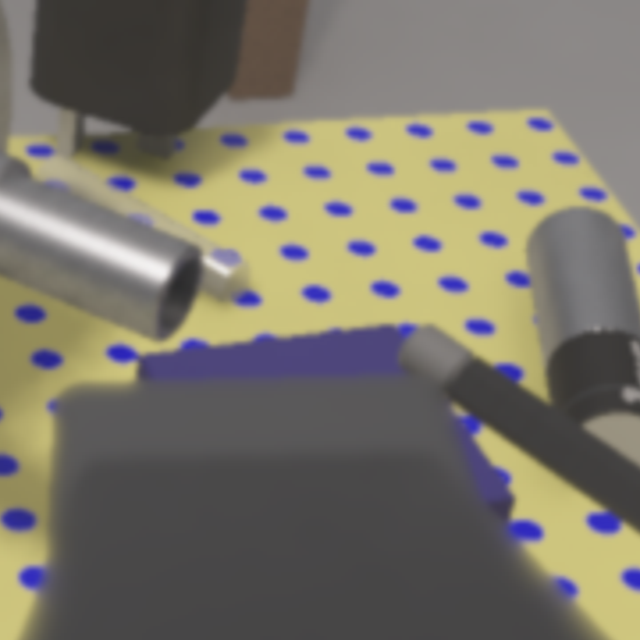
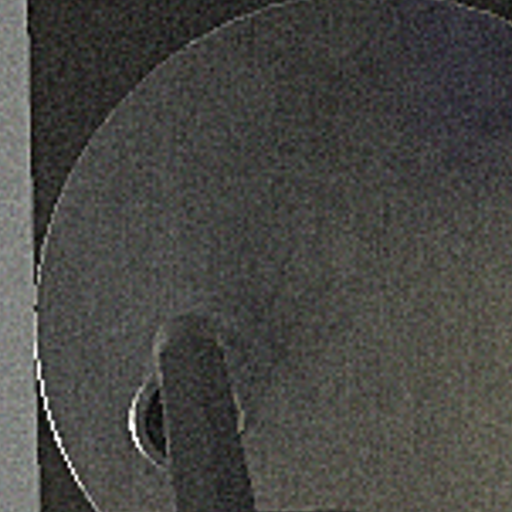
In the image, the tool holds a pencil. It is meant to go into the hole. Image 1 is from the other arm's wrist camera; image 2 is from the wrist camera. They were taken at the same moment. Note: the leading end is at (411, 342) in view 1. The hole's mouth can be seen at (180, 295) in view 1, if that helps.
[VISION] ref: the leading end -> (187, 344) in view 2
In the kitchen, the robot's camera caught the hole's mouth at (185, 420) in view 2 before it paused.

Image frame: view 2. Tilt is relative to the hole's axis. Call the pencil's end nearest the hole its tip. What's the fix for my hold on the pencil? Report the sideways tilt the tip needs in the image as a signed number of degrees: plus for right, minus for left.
8°
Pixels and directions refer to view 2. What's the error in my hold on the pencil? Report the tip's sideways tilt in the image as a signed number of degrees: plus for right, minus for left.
-8°
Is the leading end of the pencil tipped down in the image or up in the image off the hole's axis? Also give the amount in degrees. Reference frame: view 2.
up, 10°
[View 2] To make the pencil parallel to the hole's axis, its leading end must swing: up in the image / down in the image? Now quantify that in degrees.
down, 10°
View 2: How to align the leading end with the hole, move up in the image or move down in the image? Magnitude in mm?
down, 14.1 mm
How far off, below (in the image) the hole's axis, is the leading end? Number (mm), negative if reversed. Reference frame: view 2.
-14.1
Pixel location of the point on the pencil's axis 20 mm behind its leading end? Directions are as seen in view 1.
(526, 421)
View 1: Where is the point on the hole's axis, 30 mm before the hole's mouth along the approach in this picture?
(371, 374)
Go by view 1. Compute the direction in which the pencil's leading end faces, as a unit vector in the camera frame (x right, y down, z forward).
[-0.72, -0.56, 0.42]
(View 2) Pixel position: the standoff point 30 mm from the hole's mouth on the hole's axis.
(163, 465)
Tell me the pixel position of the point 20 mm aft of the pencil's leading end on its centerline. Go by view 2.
(196, 402)
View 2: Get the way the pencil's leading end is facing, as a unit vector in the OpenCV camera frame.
[0.03, -0.41, 0.91]
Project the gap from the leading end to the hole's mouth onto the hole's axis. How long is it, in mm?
30.1 mm
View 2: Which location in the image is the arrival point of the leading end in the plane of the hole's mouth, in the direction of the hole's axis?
(207, 315)
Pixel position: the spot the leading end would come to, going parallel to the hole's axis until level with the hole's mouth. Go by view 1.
(224, 266)
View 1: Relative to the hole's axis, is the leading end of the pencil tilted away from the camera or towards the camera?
away
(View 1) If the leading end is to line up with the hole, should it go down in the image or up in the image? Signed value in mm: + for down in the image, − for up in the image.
+6.2
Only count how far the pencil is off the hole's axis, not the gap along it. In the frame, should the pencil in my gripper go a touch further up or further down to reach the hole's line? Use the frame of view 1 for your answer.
down
